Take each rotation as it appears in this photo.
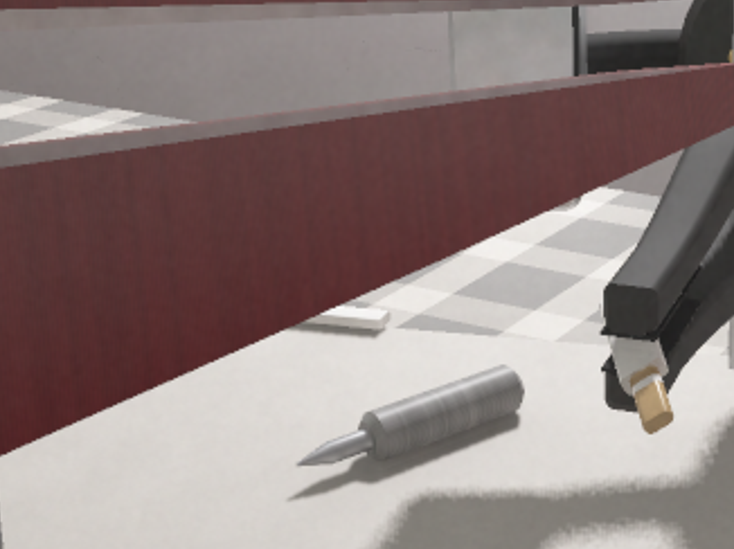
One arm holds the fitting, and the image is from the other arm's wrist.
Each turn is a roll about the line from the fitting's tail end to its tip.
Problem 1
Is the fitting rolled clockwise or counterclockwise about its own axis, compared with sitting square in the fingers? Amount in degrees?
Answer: 30° counterclockwise
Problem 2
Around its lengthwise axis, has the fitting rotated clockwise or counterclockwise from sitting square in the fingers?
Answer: Counterclockwise
